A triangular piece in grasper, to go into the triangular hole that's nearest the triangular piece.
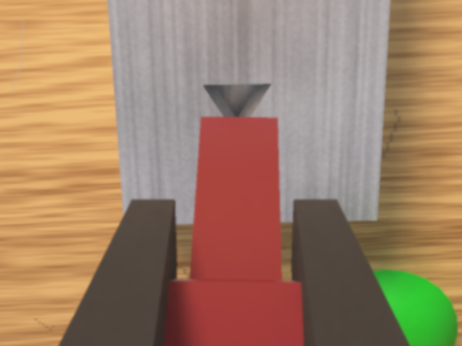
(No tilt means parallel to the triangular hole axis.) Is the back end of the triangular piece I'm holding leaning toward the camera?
No.

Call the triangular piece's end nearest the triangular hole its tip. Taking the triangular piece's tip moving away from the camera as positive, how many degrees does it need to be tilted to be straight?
18°

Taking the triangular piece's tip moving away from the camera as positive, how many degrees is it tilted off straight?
-18°

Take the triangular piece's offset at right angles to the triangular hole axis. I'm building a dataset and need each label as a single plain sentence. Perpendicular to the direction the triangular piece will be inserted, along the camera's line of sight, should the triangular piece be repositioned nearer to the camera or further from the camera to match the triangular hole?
It should be repositioned further from the camera.

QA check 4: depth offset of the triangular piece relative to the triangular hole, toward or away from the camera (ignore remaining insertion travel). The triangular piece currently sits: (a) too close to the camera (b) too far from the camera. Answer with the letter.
a

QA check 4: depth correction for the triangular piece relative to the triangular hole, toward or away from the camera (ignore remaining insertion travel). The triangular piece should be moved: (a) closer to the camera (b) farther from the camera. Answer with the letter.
b

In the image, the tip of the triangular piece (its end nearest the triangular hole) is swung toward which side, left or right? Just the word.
right
